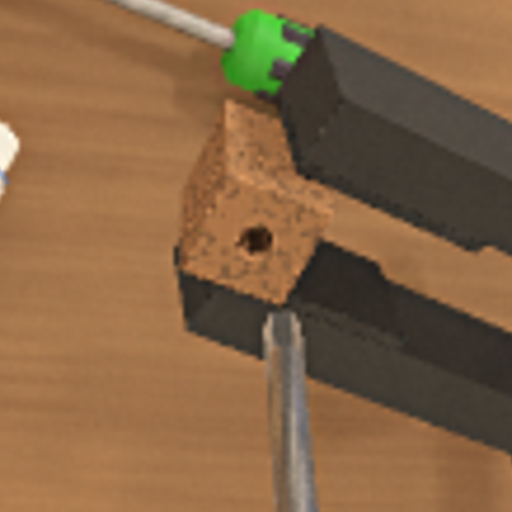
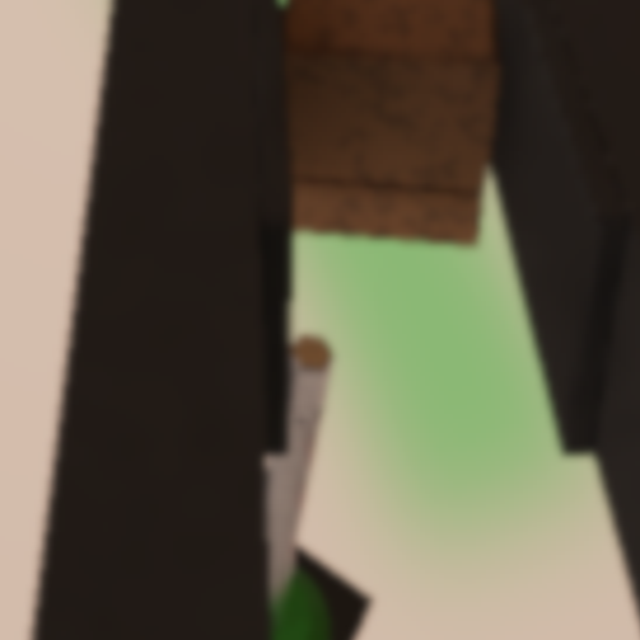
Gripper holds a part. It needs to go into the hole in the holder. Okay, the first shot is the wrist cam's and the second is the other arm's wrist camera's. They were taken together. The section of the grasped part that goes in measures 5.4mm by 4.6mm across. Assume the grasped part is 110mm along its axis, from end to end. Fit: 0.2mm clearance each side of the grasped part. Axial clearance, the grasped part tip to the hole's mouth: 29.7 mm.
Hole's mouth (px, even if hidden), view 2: (378, 169)

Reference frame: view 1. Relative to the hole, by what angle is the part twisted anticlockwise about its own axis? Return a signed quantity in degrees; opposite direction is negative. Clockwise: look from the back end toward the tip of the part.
-1

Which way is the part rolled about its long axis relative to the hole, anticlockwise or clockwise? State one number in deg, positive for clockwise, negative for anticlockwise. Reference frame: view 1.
1

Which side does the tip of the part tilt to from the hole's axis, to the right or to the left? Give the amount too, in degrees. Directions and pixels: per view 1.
0°

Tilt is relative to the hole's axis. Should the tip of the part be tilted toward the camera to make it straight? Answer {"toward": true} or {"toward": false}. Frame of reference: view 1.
{"toward": true}

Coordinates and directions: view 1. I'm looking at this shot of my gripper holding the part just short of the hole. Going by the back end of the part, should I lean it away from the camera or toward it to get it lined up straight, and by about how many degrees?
Away from the camera, 6°
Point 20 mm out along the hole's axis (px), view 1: (260, 317)
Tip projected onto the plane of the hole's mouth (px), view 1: (273, 211)
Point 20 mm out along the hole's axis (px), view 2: (370, 299)
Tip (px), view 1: (281, 324)
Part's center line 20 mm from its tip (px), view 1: (287, 401)
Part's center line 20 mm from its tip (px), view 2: (293, 447)
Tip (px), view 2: (311, 351)
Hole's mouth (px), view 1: (256, 242)

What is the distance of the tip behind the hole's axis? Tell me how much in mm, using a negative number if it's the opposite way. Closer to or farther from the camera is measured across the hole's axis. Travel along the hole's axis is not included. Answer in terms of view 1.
-5.5

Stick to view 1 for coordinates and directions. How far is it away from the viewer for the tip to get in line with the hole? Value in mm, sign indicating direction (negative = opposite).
5.5
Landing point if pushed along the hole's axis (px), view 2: (317, 165)
